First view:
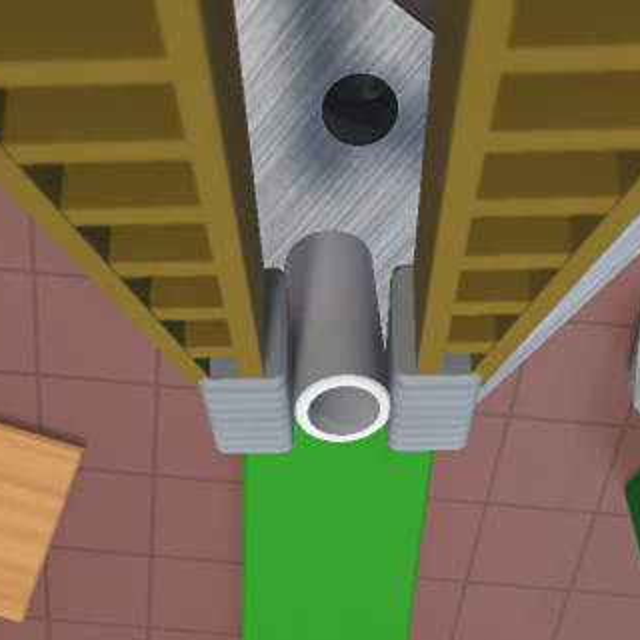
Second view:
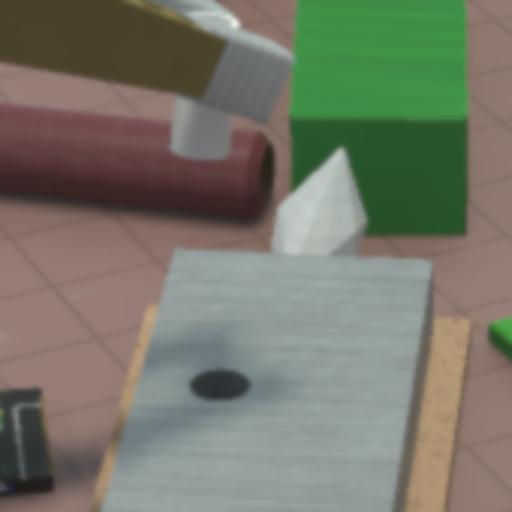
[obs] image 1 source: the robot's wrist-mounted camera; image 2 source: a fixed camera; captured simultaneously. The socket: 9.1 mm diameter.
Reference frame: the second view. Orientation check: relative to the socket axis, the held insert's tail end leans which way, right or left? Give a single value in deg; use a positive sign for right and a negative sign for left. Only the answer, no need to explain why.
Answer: +6.6

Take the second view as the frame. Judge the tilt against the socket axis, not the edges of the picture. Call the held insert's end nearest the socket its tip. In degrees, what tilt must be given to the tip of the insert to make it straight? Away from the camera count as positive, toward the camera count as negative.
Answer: +8.5°

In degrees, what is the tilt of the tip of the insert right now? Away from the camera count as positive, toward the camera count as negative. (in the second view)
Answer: -8.5°

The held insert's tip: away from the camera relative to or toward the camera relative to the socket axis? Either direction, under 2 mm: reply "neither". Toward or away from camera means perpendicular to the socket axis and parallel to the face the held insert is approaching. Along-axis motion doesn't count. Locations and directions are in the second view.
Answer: Toward

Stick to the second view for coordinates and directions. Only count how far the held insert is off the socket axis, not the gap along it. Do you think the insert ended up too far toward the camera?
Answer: Yes
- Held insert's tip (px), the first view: (328, 264)
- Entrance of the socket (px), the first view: (359, 110)
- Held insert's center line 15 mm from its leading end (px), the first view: (340, 381)
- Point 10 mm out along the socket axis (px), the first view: (361, 149)
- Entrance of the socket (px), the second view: (220, 385)
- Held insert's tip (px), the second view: (200, 150)
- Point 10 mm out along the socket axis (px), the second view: (217, 325)
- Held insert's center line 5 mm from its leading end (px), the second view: (202, 115)
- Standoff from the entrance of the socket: 40.9 mm
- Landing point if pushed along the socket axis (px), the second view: (211, 403)
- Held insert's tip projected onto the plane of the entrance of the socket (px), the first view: (328, 80)

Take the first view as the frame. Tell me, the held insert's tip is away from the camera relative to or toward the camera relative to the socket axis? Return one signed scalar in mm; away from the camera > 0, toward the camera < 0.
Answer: -3.9
